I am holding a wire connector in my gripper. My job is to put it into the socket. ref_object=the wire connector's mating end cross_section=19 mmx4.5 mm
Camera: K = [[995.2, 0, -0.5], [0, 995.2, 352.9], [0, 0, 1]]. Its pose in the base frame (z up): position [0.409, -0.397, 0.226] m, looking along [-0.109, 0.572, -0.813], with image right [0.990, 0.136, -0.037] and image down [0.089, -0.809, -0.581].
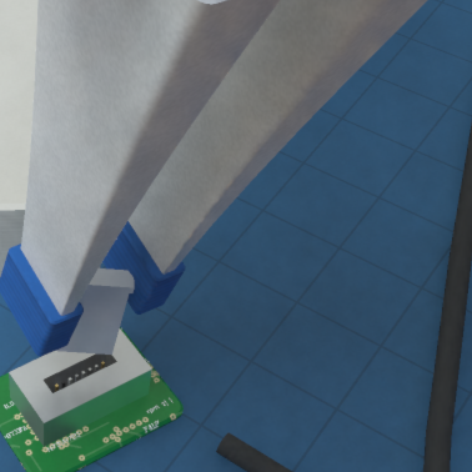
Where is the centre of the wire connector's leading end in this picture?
[73, 345]
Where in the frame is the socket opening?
[80, 370]
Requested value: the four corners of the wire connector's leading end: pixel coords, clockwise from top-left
[35, 335], [111, 340], [111, 355], [34, 350]
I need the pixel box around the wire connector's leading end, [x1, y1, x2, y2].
[34, 335, 111, 355]
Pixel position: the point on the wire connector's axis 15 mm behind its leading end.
[81, 308]
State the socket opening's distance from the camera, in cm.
25.7 cm
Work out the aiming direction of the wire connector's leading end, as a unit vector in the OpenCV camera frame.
[-0.07, 0.57, 0.82]
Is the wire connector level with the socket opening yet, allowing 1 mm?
no
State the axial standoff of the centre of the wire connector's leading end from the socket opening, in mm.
13
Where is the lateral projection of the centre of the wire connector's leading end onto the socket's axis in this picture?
[81, 341]
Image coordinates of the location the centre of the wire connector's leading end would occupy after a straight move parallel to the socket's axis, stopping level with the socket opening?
[72, 374]
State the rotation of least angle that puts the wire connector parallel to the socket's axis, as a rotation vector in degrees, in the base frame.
[0, -6, 0]
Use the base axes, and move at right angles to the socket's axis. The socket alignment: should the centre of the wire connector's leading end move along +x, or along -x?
+x
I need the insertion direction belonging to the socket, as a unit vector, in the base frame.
[0.00, 0.00, -1.00]
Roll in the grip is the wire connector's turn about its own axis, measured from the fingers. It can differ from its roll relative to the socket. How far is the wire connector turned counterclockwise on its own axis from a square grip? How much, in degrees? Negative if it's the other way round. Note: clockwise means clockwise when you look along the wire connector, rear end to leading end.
-31
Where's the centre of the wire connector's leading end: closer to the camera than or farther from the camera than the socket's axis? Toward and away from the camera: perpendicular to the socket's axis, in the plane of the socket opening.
closer
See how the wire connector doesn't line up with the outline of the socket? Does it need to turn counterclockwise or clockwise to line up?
counterclockwise
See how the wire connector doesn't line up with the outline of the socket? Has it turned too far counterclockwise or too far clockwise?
clockwise
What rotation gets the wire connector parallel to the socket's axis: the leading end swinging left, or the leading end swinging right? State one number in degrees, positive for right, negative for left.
+6
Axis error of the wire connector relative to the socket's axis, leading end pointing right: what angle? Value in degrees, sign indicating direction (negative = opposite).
-6
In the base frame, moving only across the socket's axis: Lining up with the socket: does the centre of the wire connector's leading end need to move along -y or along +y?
+y
